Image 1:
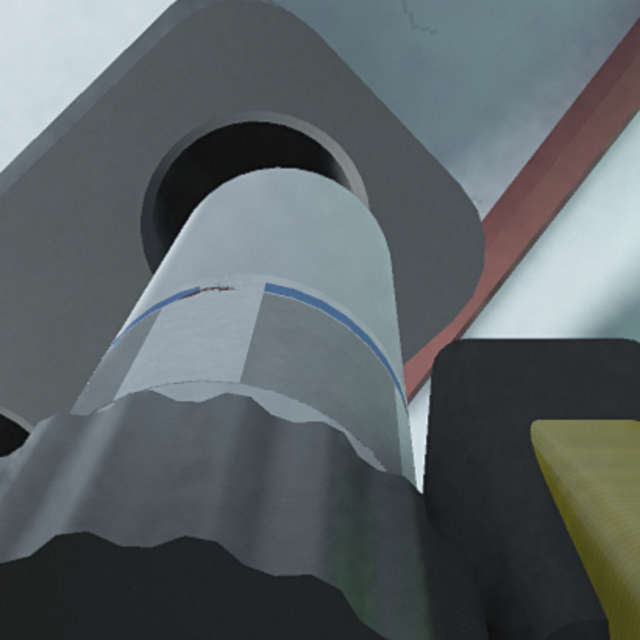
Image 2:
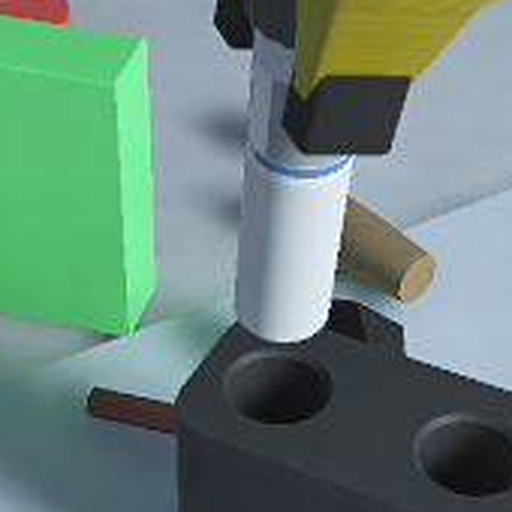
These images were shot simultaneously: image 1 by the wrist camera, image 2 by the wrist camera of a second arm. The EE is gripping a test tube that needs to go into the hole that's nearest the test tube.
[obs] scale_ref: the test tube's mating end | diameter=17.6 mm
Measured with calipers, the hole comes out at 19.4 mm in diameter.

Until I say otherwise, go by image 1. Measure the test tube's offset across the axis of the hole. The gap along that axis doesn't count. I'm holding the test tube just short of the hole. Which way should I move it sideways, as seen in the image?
Left.
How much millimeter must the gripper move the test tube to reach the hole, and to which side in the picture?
1.2 mm to the left
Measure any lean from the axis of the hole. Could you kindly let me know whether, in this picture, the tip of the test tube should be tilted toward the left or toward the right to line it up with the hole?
The tip should be tilted toward the left.
